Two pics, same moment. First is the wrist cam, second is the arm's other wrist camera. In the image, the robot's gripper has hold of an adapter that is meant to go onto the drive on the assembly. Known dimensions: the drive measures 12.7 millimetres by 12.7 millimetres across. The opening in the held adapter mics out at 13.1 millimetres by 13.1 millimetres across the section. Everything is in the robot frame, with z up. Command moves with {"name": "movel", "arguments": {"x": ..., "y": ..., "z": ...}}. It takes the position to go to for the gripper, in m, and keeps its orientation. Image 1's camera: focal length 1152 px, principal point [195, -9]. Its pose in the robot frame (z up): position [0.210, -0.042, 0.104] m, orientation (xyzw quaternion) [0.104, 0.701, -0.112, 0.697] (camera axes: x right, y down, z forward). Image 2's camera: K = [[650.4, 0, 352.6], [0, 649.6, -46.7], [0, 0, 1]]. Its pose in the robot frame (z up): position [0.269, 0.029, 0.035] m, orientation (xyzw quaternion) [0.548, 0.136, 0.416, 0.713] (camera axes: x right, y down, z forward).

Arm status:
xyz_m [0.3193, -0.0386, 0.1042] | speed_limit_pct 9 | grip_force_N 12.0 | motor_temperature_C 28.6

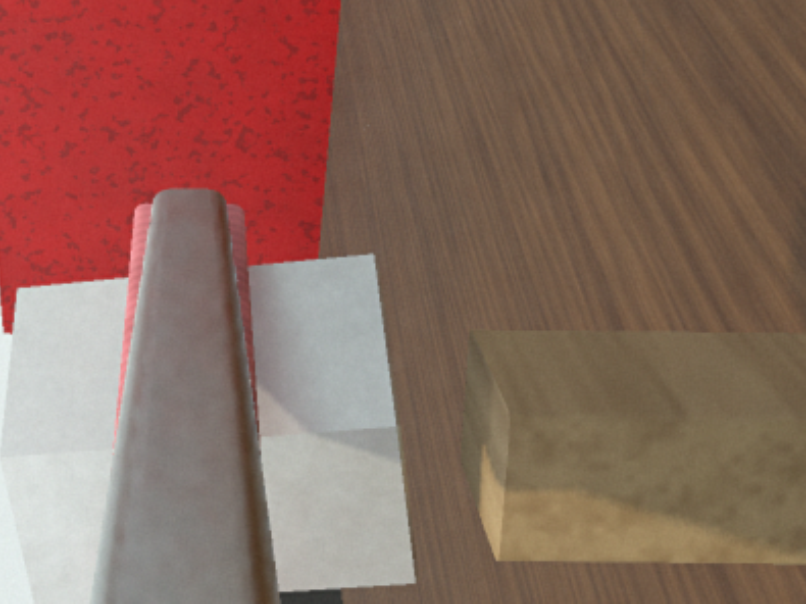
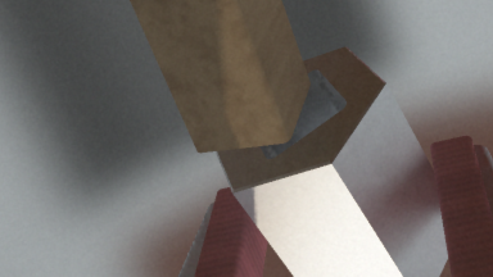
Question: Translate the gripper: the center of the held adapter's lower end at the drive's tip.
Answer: {"name": "movel", "arguments": {"x": 0.3119, "y": -0.0361, "z": 0.0987}}
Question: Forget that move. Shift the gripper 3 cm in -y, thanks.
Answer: {"name": "movel", "arguments": {"x": 0.3193, "y": -0.0686, "z": 0.1042}}
